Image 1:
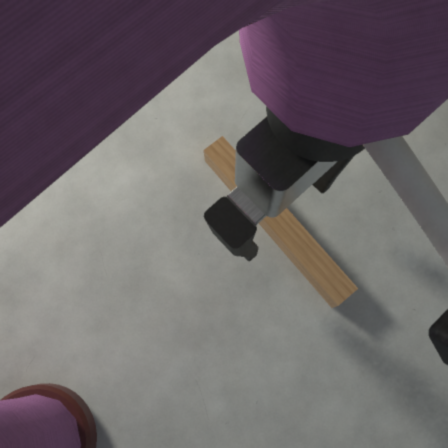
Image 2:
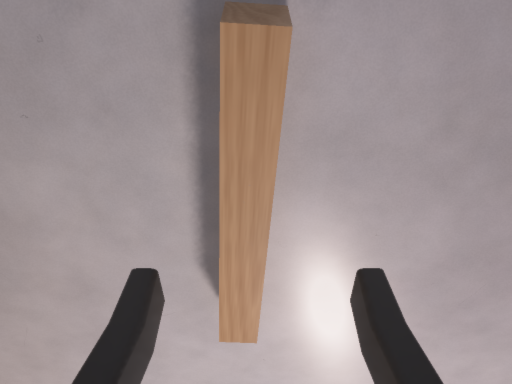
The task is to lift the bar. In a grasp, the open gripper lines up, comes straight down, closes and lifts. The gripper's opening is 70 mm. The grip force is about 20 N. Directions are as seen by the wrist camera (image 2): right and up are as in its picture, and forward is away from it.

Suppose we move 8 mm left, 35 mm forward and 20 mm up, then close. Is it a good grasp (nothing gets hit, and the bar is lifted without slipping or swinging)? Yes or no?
Yes

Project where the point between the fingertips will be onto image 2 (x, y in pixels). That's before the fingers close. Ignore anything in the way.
(239, 224)
